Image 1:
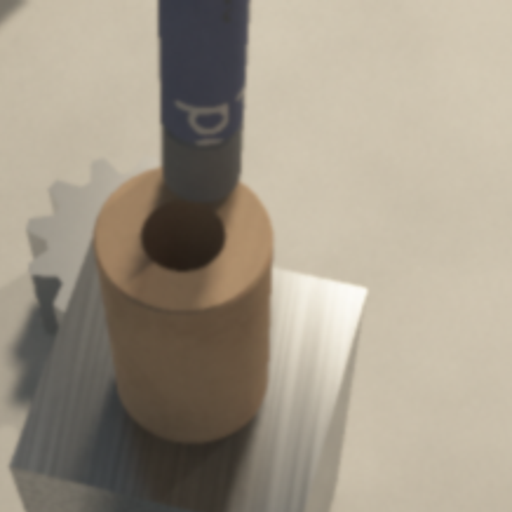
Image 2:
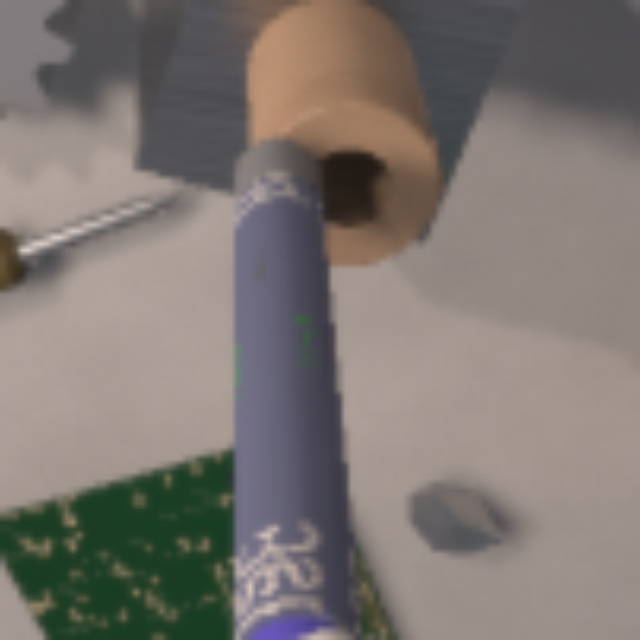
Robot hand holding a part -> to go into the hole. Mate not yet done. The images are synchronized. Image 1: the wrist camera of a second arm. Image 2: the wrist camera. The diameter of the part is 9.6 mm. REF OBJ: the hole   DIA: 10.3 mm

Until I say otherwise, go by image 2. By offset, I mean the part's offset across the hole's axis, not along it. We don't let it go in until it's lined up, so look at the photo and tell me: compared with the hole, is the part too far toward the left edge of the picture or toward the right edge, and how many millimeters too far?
Toward the left edge, 7.9 mm
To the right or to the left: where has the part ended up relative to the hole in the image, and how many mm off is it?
To the left, 7.9 mm
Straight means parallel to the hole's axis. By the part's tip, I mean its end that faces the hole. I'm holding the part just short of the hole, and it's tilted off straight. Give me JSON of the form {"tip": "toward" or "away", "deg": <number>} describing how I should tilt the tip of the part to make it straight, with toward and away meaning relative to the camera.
{"tip": "toward", "deg": 3}
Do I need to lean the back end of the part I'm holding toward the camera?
No.
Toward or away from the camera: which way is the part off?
Toward the camera
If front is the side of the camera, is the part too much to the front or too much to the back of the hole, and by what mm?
Too much to the front, 3.5 mm.
